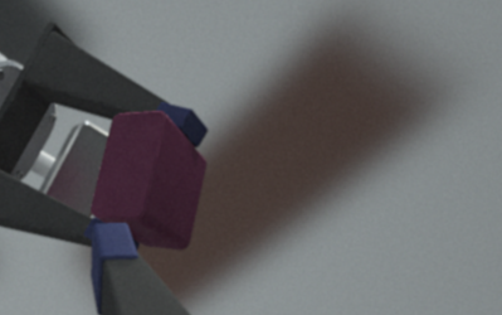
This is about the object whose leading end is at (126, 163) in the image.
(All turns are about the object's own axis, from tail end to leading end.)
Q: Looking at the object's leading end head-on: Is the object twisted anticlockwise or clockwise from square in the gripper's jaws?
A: anticlockwise
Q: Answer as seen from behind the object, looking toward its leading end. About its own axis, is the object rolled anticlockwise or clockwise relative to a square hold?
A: clockwise
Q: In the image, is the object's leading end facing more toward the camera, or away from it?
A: toward
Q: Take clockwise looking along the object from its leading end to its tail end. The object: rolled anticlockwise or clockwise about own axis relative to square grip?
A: anticlockwise
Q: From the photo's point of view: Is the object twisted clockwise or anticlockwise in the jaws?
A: anticlockwise
